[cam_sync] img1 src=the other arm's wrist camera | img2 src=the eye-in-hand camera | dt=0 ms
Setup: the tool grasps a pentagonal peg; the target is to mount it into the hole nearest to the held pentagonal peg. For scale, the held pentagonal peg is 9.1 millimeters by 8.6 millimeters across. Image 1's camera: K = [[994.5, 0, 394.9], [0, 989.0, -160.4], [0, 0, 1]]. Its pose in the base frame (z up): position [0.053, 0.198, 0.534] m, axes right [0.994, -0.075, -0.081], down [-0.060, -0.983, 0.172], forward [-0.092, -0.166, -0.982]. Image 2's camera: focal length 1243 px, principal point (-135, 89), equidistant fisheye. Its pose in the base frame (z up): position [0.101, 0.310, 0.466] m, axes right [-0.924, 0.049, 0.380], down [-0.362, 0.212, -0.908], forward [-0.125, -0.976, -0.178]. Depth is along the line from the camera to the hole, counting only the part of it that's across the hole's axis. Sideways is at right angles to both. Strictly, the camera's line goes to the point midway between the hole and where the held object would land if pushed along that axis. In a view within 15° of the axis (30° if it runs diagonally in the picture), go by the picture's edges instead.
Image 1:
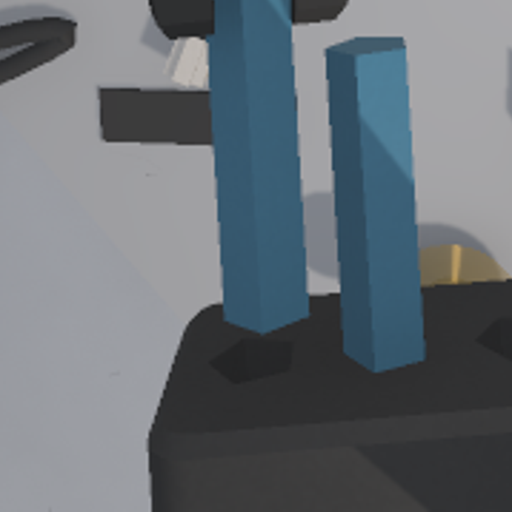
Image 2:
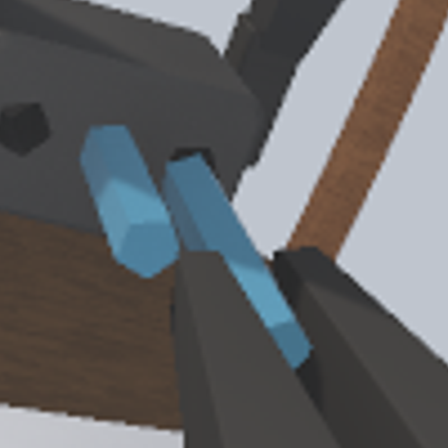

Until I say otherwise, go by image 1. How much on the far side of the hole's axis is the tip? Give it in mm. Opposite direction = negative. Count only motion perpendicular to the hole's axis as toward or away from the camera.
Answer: -0.4
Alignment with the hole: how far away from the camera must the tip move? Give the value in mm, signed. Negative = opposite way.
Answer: 0.4
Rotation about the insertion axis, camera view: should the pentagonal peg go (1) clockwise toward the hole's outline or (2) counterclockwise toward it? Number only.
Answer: 1
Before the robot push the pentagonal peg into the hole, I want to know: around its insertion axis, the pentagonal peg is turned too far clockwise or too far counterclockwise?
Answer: Too far counterclockwise
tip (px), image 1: (268, 311)
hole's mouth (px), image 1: (254, 359)
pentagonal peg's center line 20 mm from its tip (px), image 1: (257, 127)
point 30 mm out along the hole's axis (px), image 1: (236, 83)
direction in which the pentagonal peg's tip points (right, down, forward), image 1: [0.06, 1.00, 0.01]
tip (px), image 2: (188, 180)
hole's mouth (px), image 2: (191, 171)
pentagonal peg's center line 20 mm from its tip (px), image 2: (219, 239)
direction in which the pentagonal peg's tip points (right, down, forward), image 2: [0.01, -0.35, 0.94]
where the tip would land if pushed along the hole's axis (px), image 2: (180, 167)
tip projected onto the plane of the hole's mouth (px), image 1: (271, 358)
